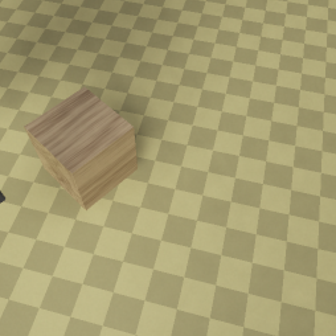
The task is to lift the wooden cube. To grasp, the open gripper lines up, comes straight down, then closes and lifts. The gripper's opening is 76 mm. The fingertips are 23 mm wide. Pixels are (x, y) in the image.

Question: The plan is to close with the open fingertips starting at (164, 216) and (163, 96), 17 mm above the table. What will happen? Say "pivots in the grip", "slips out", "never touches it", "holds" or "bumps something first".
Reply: never touches it
